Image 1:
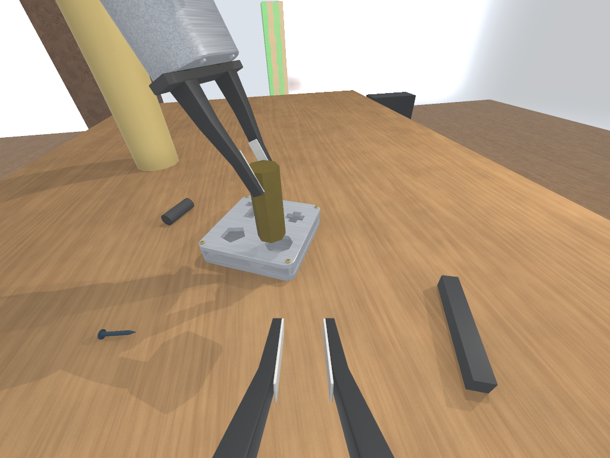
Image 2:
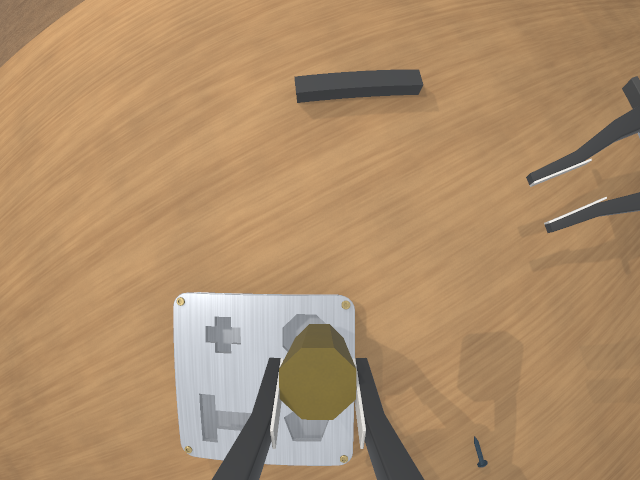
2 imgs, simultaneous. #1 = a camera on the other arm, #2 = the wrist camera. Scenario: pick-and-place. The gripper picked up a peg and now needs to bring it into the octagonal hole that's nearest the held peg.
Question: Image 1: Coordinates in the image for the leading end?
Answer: (271, 234)
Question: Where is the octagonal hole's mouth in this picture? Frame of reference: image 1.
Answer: (278, 243)
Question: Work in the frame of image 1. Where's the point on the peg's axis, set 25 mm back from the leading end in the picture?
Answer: (269, 213)
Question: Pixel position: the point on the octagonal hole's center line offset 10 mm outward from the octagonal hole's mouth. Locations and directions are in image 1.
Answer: (278, 235)
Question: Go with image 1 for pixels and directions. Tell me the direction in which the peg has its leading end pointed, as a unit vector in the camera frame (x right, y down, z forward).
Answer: [0.03, 0.80, 0.61]
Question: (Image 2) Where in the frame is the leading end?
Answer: (319, 347)
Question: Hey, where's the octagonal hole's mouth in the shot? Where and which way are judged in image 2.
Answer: (306, 337)
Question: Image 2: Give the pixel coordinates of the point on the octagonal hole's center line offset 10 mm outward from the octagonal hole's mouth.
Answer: (305, 340)
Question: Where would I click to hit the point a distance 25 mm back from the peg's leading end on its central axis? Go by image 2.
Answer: (318, 357)
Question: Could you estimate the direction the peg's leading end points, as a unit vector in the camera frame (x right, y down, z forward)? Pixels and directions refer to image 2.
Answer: [0.01, 0.13, 0.99]
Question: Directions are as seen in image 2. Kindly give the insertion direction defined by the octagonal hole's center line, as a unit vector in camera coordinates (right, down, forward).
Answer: [0.00, 0.13, 0.99]
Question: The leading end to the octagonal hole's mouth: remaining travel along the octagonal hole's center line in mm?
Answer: 17.3 mm
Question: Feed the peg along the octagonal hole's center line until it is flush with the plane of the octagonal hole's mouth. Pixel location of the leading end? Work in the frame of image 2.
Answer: (319, 342)
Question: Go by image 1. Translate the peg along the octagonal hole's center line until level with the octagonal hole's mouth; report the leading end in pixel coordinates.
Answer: (273, 247)
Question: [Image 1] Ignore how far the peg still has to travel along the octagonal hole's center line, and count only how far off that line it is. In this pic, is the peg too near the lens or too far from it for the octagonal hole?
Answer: Too near
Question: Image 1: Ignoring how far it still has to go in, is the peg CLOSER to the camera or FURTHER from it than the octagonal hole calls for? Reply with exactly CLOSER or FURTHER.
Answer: CLOSER
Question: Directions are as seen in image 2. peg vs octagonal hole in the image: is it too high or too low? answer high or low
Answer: low
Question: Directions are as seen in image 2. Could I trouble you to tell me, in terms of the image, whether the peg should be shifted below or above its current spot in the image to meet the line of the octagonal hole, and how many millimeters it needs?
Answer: Above, 2.7 mm
